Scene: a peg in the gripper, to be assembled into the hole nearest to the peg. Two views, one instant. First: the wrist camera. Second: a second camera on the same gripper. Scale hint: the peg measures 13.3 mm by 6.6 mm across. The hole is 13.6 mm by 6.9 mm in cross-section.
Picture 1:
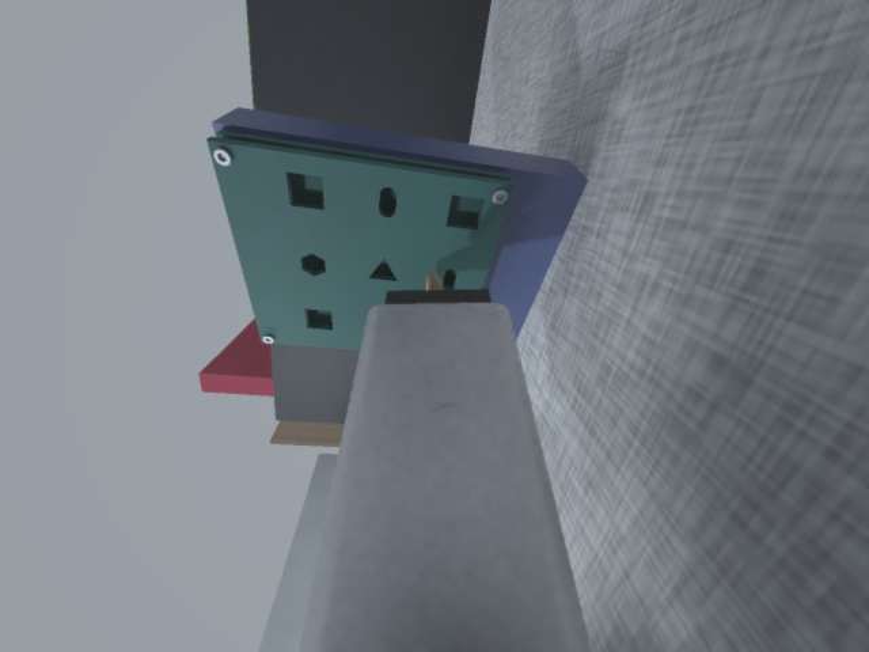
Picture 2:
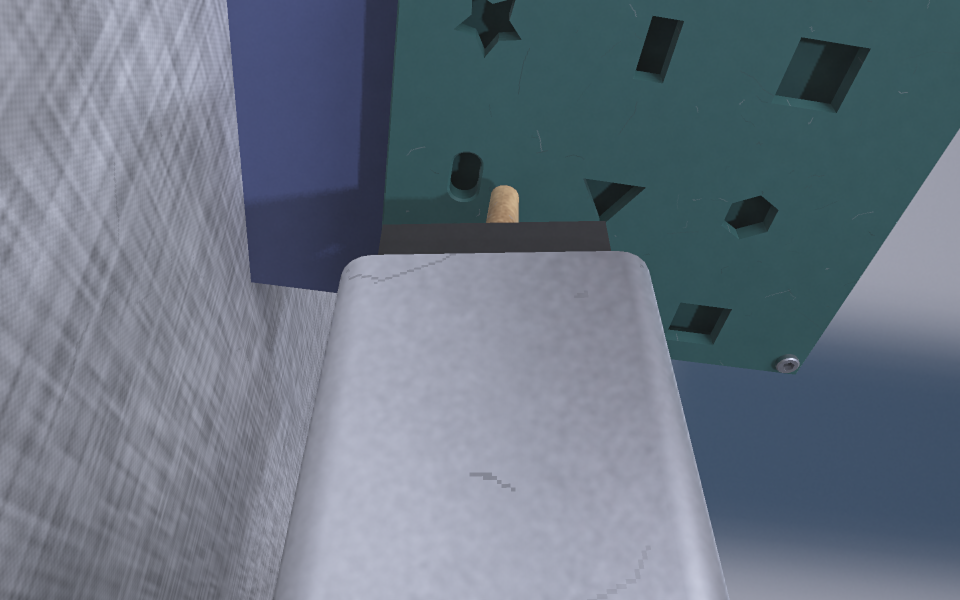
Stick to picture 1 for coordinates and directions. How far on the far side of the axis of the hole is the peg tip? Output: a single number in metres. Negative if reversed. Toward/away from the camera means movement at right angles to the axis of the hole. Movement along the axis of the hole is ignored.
-0.004

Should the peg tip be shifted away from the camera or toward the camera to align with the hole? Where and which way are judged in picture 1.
away

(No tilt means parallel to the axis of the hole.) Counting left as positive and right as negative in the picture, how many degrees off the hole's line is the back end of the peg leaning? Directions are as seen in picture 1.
-5°

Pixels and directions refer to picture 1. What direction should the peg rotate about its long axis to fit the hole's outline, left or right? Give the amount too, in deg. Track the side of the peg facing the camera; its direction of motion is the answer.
right, 10 deg
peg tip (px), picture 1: (432, 283)
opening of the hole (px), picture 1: (450, 280)
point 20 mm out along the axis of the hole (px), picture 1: (452, 303)
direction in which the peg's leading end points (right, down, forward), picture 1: [-0.12, -0.67, 0.73]
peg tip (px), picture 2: (504, 208)
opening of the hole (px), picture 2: (465, 177)
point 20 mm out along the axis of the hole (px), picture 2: (461, 228)
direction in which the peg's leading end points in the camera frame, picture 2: [0.11, -0.69, 0.72]
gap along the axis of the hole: 0.008 m
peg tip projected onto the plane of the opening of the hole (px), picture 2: (505, 189)
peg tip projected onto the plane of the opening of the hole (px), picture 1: (432, 275)

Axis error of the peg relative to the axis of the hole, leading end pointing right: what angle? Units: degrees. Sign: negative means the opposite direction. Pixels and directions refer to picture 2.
+5

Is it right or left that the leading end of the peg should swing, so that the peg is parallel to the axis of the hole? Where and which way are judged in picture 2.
left
